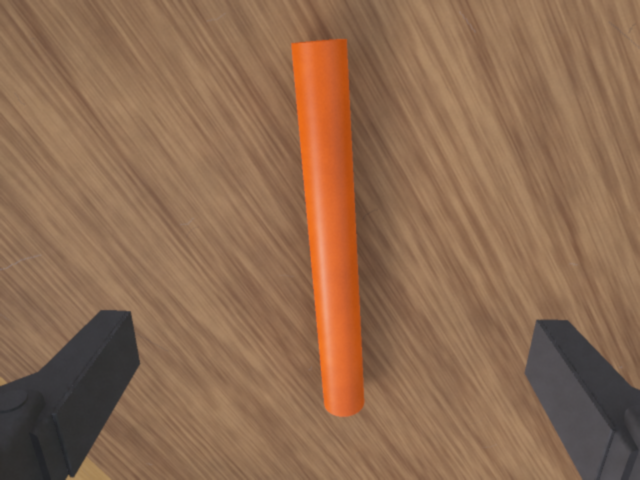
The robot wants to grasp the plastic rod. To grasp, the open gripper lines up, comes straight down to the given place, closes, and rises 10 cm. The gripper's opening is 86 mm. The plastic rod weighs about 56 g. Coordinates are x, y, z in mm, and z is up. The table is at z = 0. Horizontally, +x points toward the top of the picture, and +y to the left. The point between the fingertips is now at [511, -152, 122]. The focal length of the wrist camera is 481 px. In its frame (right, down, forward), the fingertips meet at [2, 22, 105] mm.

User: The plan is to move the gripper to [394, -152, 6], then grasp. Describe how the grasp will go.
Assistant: It's held firmly, and lifts cleanly.
